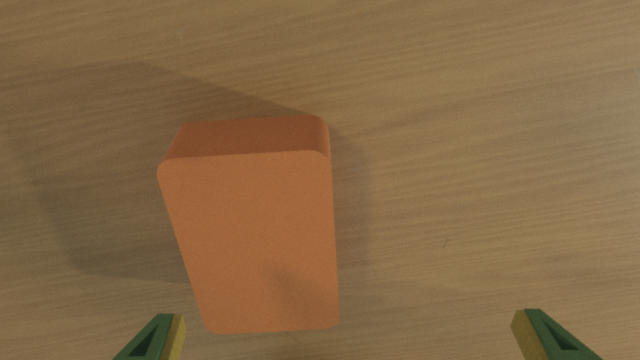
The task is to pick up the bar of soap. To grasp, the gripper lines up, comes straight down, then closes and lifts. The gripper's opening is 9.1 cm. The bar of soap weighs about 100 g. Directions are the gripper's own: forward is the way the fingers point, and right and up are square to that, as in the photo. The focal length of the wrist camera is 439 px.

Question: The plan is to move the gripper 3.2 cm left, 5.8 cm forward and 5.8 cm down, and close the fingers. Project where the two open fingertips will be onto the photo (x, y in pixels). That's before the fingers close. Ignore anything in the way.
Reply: (165, 300) and (363, 297)

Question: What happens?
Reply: A finger catches its edge, and pushes it aside.

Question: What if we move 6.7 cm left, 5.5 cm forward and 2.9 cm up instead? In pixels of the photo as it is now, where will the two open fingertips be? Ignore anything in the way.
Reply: (11, 134) and (279, 132)

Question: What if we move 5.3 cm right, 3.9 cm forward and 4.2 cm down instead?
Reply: (356, 307) and (578, 305)

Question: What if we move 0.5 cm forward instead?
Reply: (189, 306) and (505, 302)

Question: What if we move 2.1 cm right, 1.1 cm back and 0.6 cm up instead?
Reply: (254, 342) and (616, 337)

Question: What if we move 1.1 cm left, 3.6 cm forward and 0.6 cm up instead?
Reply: (173, 221) and (443, 219)

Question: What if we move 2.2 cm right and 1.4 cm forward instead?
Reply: (269, 282) and (565, 278)
